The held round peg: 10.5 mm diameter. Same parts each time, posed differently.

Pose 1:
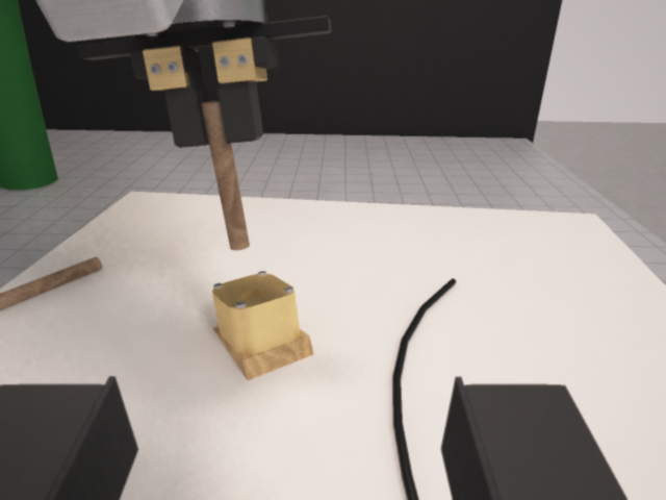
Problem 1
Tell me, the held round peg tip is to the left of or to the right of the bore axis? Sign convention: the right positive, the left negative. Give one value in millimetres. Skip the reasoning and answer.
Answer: -3.1
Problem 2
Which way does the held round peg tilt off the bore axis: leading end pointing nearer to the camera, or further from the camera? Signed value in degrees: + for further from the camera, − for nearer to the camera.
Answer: +5
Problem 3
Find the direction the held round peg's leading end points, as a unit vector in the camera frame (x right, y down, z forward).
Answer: [0.10, 0.91, 0.39]
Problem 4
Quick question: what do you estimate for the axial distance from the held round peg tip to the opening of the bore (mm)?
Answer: 31.4 mm

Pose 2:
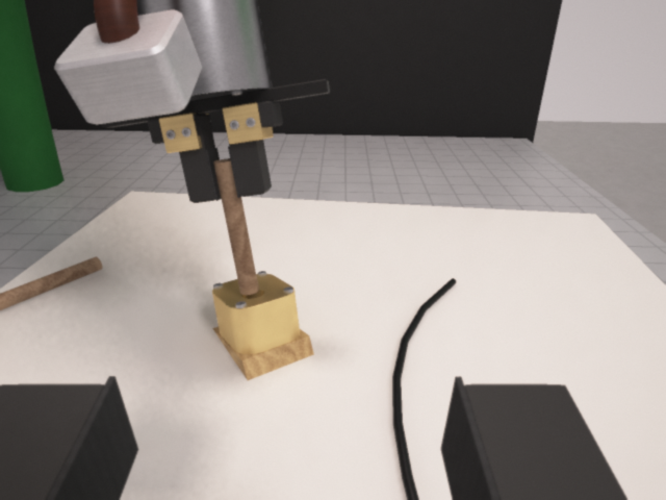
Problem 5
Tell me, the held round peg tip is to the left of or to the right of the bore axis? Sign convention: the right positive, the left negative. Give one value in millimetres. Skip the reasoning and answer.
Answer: -1.6
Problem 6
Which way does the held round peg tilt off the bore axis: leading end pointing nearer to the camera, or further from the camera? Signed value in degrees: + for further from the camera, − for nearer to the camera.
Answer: +3
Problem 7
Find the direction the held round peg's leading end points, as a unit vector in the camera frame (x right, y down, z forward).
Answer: [0.11, 0.93, 0.36]
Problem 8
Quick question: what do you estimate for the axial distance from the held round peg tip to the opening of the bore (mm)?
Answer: 2.9 mm

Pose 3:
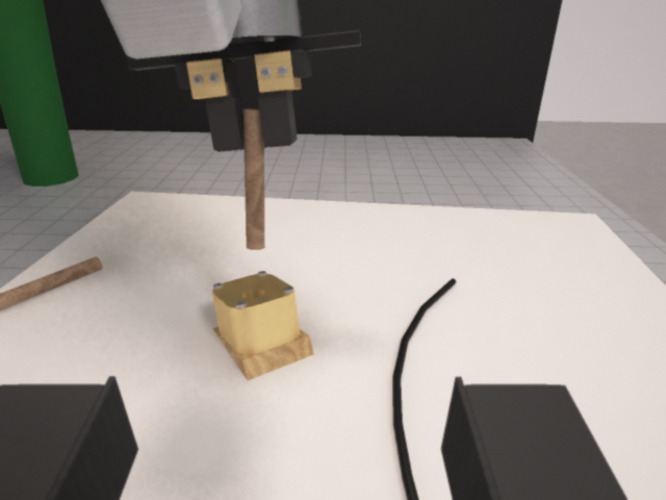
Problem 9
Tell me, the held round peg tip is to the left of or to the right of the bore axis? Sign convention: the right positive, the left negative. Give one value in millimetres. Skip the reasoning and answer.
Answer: +5.2
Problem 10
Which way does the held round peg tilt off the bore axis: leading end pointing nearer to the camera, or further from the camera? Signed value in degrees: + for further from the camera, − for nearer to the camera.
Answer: +2
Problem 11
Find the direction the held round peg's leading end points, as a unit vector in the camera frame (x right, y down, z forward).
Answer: [-0.04, 0.95, 0.31]
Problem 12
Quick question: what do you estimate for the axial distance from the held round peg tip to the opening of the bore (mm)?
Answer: 26.6 mm

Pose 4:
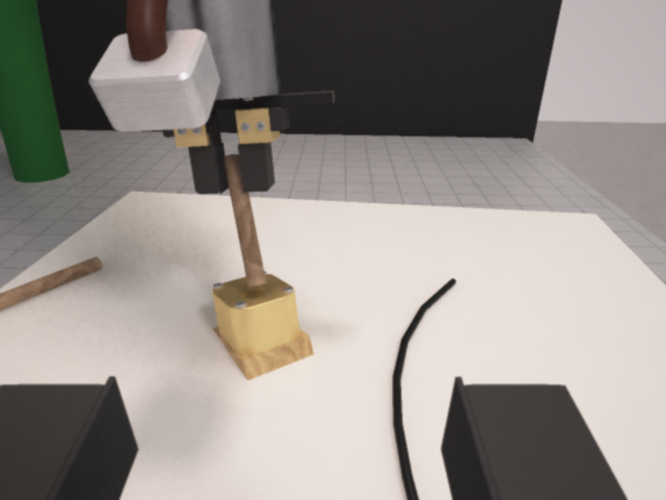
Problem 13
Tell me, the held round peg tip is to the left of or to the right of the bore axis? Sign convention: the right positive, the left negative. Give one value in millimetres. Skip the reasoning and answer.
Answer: +3.0
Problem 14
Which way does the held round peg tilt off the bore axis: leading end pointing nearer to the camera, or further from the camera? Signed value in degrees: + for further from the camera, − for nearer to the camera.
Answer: -22
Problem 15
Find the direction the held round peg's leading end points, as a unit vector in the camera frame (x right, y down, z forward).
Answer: [0.20, 0.98, -0.06]
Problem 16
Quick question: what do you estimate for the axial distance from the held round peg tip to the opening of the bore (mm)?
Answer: 6.8 mm

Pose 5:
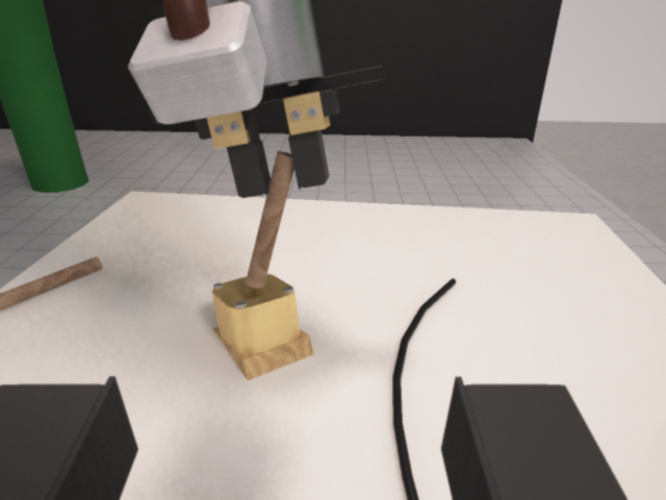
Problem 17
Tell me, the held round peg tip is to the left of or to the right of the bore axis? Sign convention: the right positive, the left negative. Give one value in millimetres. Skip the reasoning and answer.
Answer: +1.8
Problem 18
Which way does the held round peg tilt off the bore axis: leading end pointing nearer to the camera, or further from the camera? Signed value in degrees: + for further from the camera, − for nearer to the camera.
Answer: +7
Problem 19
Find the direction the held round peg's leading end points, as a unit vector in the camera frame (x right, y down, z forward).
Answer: [-0.28, 0.90, 0.33]
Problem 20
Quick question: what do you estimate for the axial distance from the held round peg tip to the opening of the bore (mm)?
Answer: 8.0 mm

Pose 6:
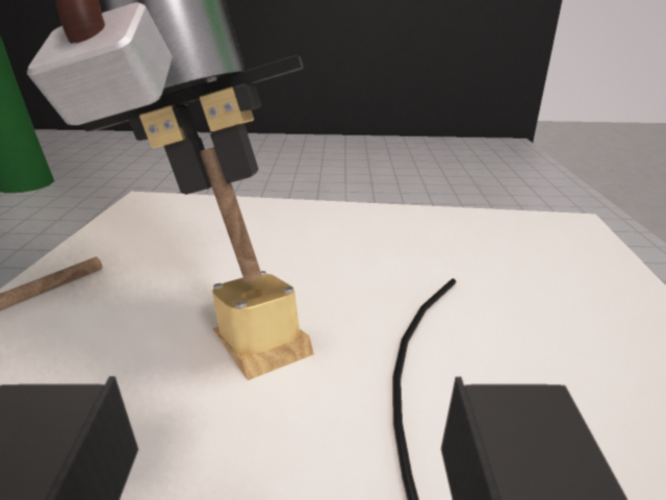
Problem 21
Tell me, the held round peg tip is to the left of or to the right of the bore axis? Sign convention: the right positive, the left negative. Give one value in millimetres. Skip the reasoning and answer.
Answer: +1.3
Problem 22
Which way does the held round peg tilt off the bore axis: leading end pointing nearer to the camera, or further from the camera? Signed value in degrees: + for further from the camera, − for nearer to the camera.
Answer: -3
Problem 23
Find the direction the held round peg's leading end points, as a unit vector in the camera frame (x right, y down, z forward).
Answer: [0.26, 0.92, 0.28]
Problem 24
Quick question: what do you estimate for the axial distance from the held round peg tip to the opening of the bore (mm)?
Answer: 10.0 mm

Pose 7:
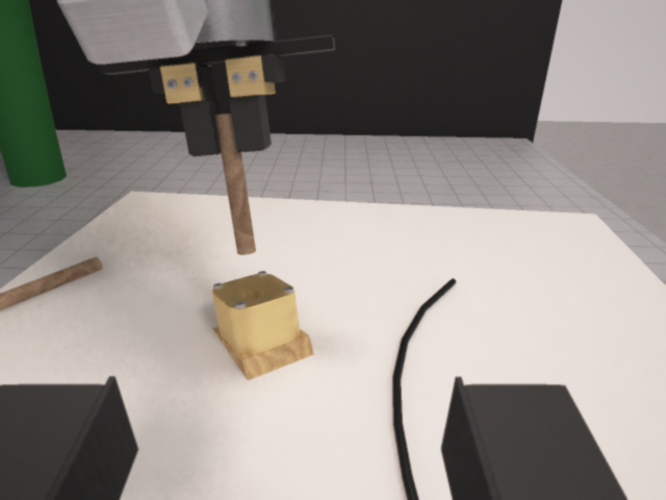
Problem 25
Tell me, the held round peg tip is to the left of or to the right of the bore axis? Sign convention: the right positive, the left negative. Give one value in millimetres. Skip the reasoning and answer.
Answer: 0.0
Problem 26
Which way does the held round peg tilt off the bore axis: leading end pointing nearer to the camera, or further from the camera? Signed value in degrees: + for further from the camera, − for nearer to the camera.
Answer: 0
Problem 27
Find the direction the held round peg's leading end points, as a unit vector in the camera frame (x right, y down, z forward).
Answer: [0.09, 0.95, 0.30]
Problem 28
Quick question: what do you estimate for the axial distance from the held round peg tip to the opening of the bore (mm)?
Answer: 25.2 mm

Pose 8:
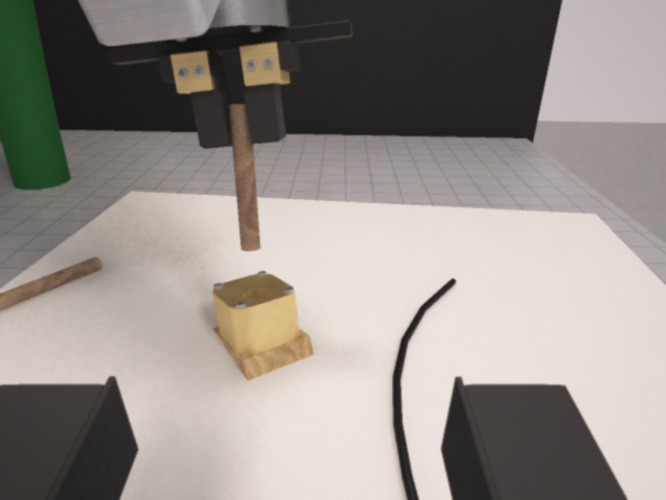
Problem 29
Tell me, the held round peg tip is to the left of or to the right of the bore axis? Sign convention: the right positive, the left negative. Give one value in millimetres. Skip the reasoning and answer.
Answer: +2.5
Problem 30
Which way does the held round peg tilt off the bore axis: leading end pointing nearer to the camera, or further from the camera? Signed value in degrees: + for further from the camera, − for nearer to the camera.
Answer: +1
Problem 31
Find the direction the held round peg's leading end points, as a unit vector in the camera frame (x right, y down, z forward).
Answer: [0.02, 0.95, 0.31]
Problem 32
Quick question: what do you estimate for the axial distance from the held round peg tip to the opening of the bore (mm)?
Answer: 29.3 mm
